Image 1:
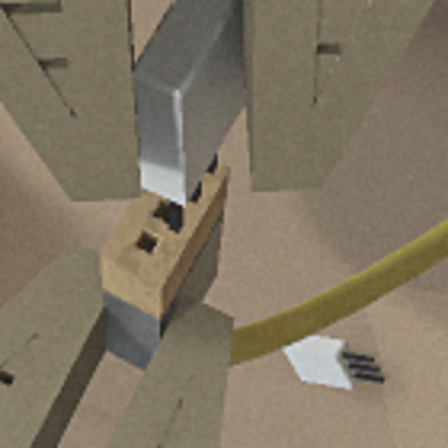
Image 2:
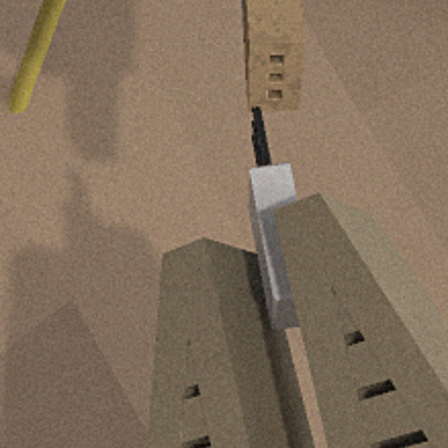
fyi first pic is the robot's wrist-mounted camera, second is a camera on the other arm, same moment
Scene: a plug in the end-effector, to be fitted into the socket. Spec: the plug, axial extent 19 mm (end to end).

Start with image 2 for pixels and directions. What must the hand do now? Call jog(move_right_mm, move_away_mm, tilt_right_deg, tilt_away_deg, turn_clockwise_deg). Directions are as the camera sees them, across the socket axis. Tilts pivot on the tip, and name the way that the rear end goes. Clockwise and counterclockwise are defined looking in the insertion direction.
jog(2.0, 0.0, -7, -8, 1)
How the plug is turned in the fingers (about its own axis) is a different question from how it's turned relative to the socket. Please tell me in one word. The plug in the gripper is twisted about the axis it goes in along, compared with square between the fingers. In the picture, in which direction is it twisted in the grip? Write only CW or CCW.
CW
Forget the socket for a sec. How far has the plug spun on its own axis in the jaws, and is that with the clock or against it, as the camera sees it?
31 degrees with the clock
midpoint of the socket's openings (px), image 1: [165, 211]
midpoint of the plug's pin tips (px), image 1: [193, 197]
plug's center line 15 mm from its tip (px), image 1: [189, 64]
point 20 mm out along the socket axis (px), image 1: [169, 89]
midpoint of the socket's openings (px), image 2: [275, 78]
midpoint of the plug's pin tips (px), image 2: [255, 122]
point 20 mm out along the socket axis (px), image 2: [288, 268]
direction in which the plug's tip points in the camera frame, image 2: [-0.17, -0.94, 0.29]
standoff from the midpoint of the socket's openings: 4.7 mm
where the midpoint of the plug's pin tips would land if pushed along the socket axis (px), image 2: [253, 80]
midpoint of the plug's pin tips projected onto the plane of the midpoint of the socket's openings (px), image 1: [191, 222]
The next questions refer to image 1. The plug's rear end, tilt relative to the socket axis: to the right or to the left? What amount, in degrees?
left, 3°
